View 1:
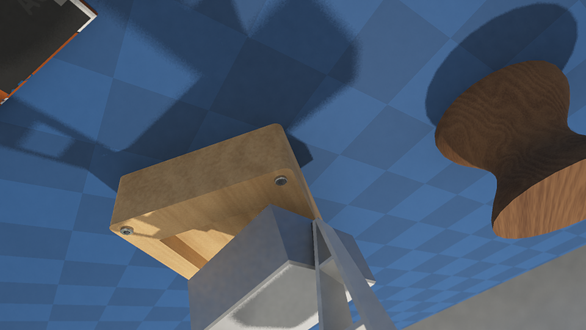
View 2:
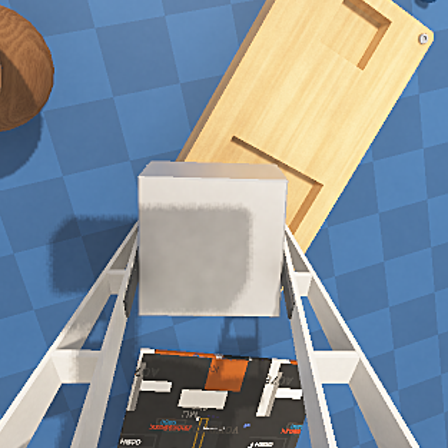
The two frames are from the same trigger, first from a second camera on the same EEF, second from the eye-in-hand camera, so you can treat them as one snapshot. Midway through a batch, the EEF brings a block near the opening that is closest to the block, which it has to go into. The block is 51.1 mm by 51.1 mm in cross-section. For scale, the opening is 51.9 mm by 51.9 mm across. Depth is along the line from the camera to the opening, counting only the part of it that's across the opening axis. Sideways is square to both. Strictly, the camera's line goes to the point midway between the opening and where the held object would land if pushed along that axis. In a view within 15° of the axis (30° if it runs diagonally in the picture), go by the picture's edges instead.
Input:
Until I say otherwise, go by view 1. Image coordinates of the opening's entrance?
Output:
[239, 247]
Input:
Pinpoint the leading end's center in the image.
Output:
[273, 255]
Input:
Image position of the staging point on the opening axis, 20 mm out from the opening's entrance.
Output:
[242, 288]
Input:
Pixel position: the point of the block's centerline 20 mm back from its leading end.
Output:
[287, 300]
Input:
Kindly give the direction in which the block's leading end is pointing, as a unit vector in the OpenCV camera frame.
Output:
[-0.29, -0.67, 0.69]
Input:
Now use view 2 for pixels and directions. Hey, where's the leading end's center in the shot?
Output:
[212, 221]
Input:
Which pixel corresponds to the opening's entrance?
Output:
[252, 208]
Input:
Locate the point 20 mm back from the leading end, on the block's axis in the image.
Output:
[211, 244]
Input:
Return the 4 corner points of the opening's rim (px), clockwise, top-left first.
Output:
[233, 135], [323, 184], [270, 274], [177, 232]
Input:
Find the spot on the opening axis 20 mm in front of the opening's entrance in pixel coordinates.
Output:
[264, 227]
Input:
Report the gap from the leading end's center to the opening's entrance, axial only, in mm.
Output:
14 mm
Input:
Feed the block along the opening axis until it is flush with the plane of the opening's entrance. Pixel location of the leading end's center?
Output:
[208, 208]
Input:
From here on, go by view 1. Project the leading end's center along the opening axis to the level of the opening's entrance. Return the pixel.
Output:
[269, 227]
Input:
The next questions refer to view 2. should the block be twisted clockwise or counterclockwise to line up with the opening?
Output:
clockwise
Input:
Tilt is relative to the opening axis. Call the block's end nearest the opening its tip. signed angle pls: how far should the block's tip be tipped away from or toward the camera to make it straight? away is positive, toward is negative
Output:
-5°
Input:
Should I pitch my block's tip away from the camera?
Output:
No.
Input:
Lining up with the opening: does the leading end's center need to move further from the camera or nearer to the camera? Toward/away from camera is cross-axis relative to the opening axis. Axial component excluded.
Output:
further
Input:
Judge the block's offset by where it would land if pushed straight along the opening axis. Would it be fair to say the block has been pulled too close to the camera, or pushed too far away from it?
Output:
pulled
